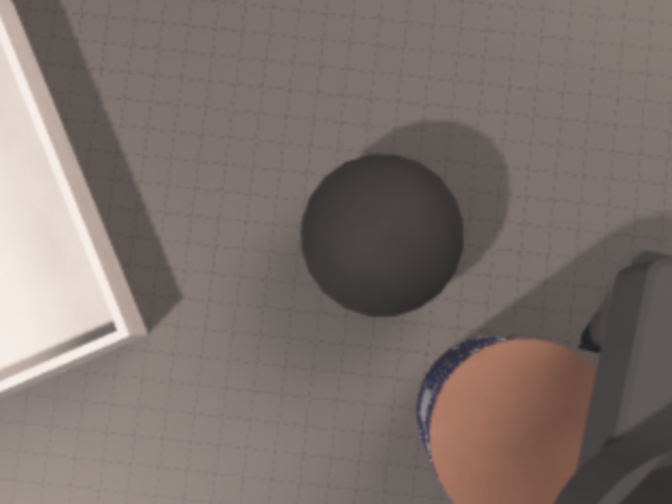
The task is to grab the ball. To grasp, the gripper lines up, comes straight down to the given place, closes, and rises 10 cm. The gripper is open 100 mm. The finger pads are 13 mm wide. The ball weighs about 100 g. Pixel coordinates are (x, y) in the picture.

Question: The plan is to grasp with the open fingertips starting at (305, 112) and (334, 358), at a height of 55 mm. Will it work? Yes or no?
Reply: No
